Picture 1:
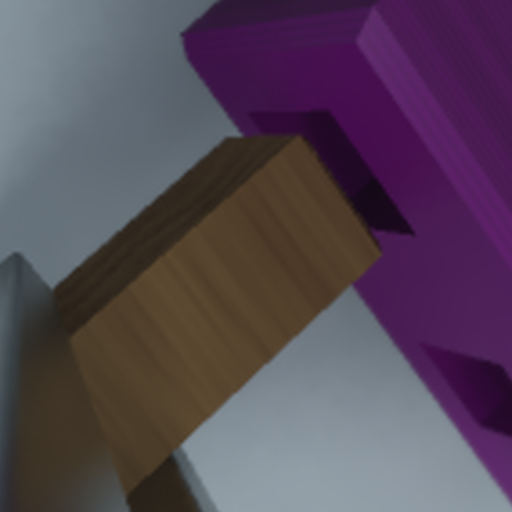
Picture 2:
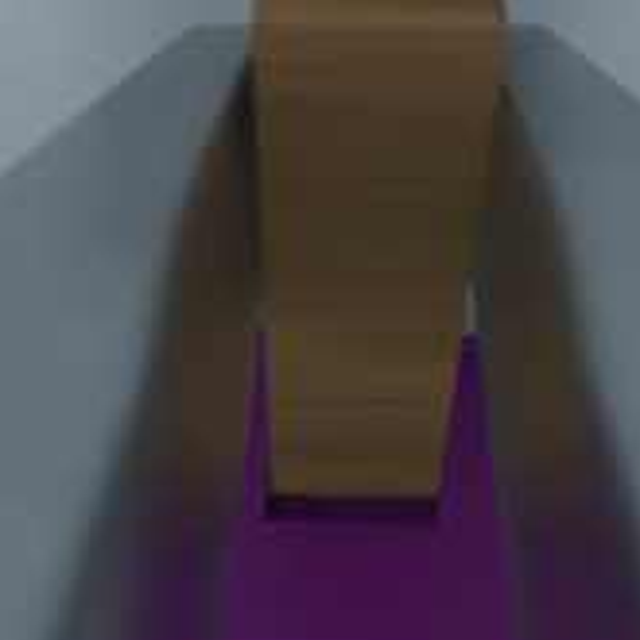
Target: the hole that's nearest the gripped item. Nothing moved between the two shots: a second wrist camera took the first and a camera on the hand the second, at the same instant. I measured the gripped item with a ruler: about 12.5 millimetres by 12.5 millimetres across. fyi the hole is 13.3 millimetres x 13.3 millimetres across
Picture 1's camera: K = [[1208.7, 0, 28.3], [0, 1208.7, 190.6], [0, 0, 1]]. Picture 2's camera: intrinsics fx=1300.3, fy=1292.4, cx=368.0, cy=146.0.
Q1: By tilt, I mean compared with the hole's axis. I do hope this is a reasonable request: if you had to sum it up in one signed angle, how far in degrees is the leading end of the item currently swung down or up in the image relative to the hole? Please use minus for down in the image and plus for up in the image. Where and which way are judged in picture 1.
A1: -1.7°

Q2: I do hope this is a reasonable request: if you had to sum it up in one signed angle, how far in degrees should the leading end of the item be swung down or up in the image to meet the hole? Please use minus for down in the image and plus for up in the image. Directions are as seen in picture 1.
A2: +1.7°
